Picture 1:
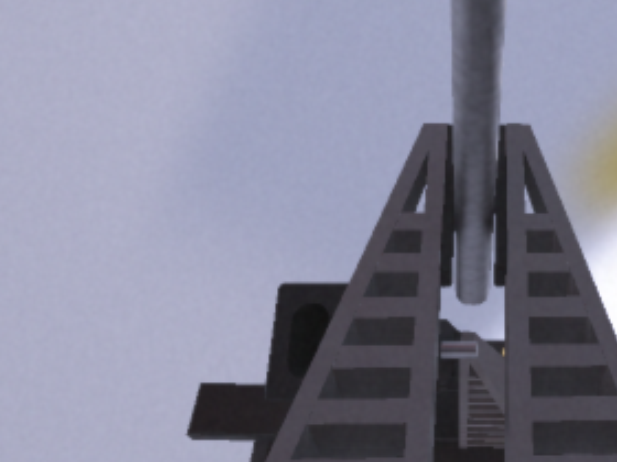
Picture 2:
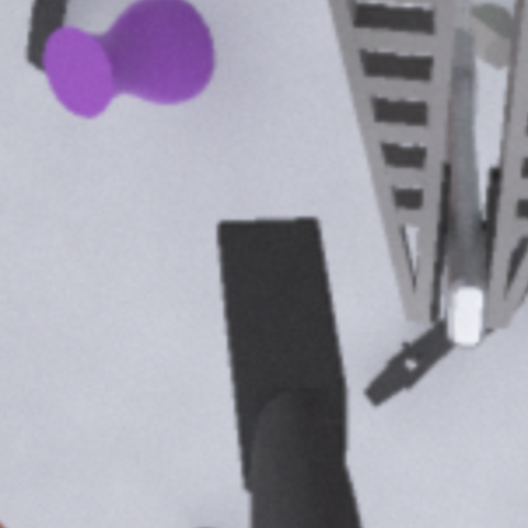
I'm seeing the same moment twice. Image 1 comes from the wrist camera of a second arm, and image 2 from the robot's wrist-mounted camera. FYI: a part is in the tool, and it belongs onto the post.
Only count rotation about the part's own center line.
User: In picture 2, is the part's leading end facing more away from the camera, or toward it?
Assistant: Away
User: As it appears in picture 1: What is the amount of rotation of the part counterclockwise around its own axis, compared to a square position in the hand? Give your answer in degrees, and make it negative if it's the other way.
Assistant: +1
